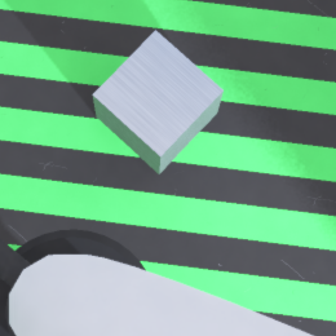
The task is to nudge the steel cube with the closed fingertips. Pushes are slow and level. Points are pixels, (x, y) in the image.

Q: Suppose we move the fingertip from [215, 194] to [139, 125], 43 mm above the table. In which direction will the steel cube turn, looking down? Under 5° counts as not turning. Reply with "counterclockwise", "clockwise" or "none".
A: clockwise
